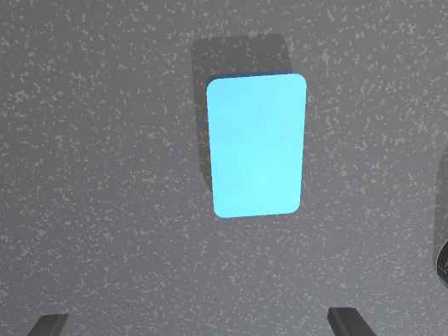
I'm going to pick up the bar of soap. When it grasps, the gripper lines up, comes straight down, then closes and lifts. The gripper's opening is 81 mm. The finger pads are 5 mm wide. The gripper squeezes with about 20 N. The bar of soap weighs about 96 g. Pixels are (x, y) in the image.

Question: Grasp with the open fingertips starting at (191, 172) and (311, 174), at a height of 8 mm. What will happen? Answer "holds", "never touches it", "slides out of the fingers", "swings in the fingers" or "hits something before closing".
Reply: holds
